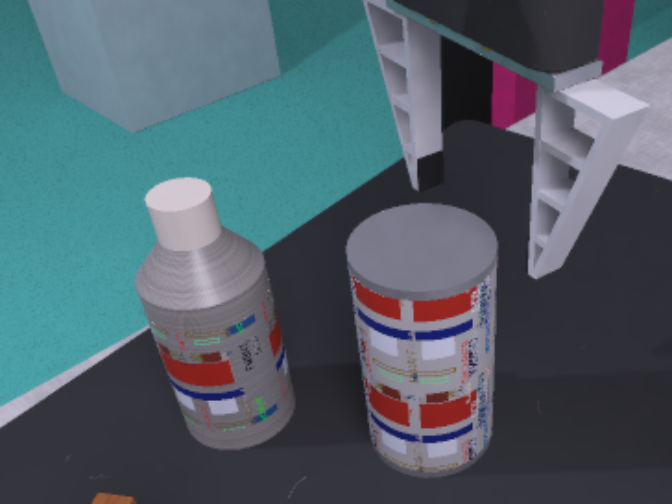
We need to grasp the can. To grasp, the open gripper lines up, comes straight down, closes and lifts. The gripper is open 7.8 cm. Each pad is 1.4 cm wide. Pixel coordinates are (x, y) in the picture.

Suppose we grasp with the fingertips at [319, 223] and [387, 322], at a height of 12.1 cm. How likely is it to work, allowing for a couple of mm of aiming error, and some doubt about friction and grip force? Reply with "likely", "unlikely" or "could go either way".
unlikely
